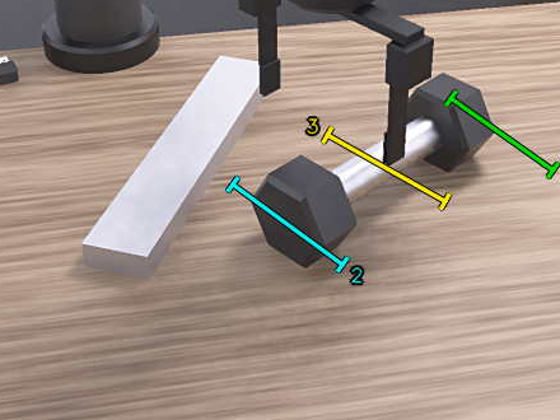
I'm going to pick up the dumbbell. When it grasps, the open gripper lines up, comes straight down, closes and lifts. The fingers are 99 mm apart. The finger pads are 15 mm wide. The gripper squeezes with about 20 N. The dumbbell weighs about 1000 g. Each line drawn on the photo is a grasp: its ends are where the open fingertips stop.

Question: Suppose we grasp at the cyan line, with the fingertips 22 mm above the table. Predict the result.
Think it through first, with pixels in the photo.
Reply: Open fingertips: (232, 184) and (342, 264)
Way in: clear.
The fingers overlap it by 31 mm from their tips.
Width at the pads: 61 mm
Once gripped, the pads press on it head-on.
Weight: about 1000 g
Center of mass: (378, 164), 79 mm horizontally from the middle of where it's gripped
That's more twist than the pads can resist.
Answer: It swings in the fingers, since they grip too far from its center of mass.
